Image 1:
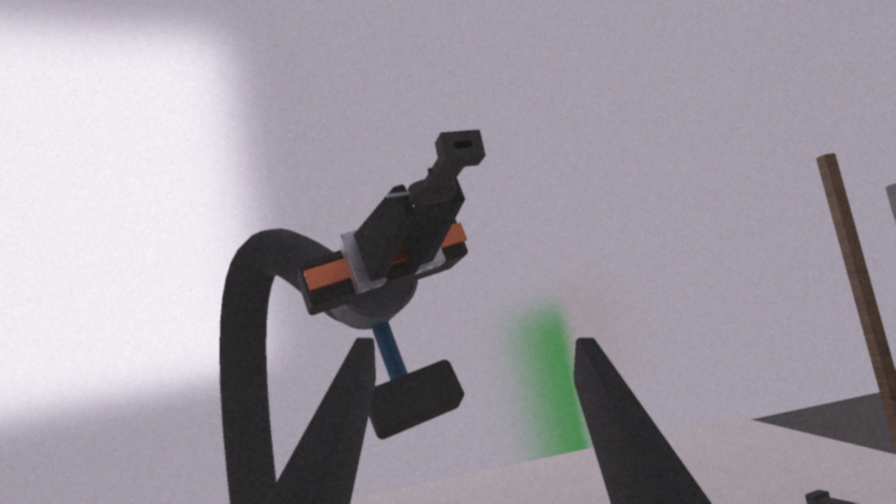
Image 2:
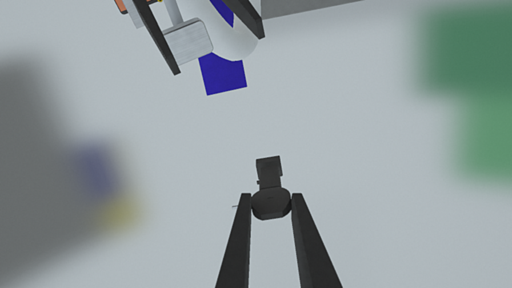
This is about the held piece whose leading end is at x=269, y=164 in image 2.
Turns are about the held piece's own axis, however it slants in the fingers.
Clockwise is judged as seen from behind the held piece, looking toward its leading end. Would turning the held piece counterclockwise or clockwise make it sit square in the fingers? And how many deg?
9.7° clockwise

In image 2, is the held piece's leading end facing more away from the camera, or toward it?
Away
